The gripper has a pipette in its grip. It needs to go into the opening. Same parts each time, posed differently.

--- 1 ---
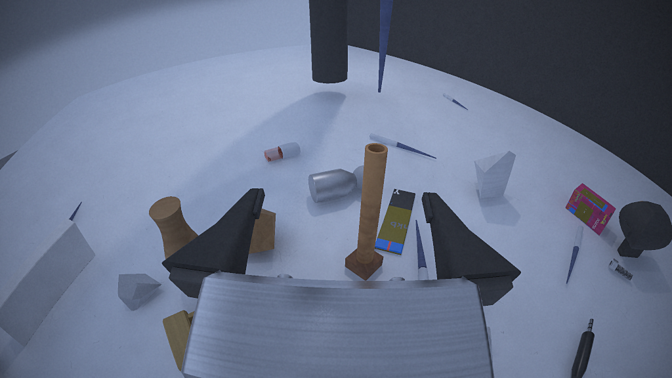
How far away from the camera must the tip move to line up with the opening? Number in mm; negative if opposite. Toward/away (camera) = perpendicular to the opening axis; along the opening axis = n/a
-3.3
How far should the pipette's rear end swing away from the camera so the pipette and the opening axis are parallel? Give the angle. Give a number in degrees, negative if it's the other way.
3

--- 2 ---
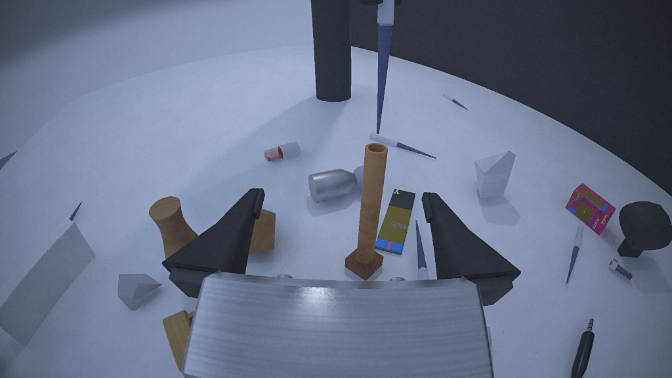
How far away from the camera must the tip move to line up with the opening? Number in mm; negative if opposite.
0.0
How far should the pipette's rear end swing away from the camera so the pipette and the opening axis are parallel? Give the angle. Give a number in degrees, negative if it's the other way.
0

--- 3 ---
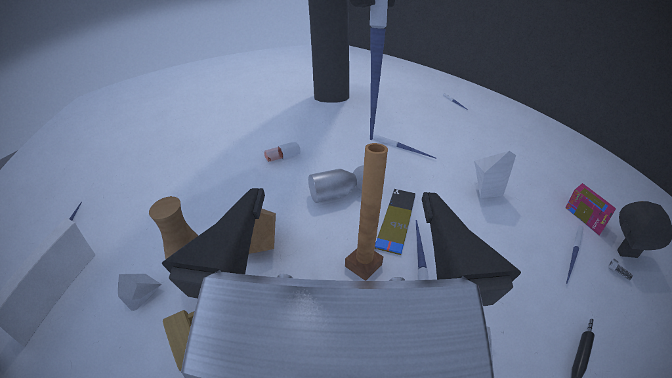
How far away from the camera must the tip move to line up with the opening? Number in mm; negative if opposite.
4.6
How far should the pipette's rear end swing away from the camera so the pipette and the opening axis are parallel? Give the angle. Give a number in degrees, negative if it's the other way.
0

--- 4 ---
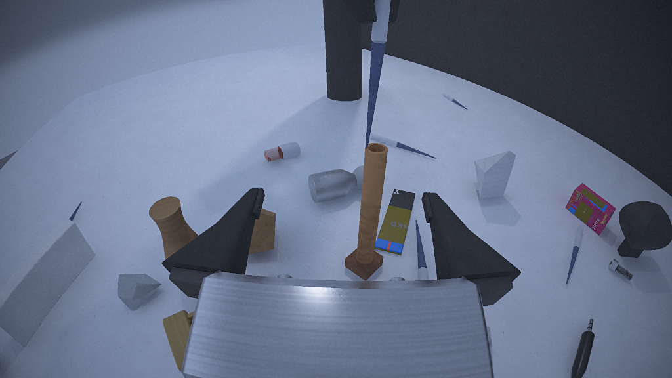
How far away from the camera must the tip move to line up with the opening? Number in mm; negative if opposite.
1.1
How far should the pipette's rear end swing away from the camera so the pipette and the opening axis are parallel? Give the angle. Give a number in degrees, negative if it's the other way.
-4

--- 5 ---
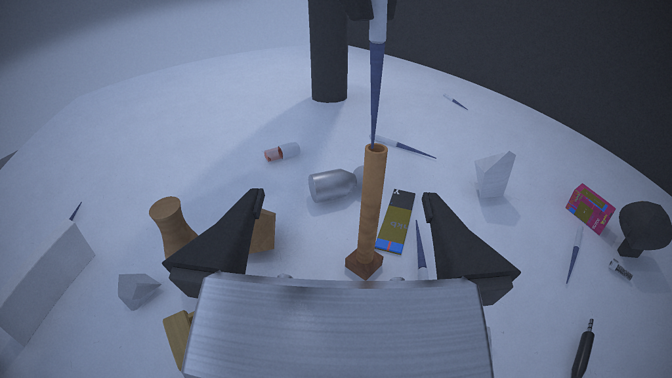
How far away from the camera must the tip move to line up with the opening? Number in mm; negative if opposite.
2.6
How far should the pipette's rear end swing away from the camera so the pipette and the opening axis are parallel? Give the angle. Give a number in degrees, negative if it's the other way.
5

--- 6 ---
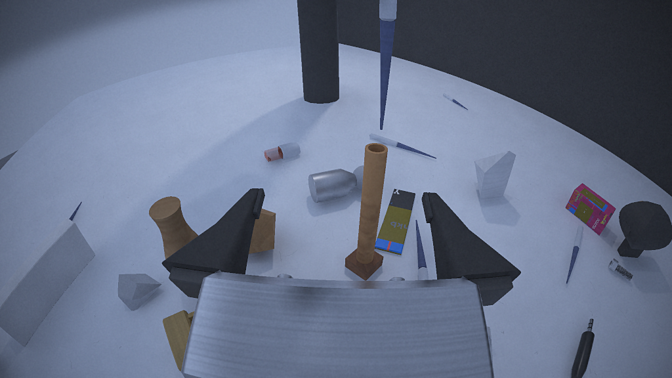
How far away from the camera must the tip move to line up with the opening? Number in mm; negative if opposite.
1.0
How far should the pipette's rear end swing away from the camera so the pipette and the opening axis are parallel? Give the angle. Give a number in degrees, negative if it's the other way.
6

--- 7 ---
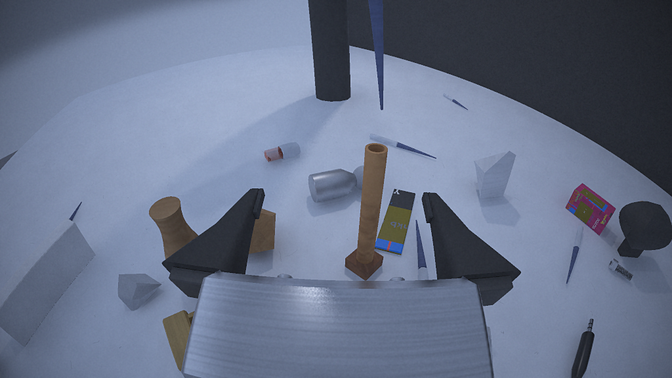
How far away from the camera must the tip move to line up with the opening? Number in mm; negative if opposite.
-1.3
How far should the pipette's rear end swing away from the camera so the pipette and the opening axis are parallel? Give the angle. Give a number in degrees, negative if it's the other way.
-2

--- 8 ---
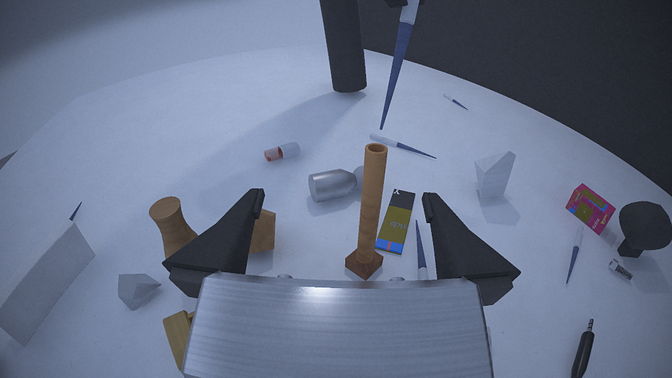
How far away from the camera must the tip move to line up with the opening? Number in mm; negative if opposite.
3.1
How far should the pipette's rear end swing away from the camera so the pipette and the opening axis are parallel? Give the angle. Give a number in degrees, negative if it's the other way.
-15
